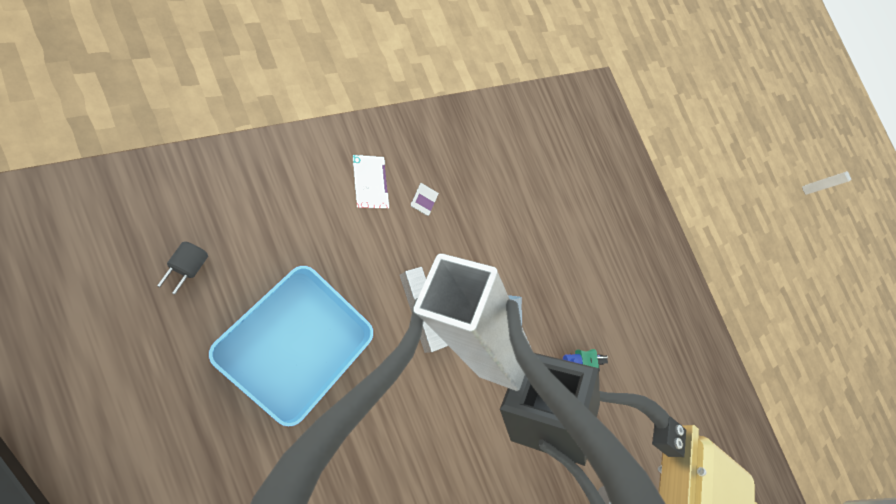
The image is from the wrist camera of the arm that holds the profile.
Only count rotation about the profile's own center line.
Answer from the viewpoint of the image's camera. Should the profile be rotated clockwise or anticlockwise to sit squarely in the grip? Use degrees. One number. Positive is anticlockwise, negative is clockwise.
+20

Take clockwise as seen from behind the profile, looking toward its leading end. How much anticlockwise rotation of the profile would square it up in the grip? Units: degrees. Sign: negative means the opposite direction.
+20

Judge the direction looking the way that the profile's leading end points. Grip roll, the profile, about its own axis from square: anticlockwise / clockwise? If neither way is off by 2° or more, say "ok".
clockwise

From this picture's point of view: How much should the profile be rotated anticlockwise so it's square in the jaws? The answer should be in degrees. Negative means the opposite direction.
+20
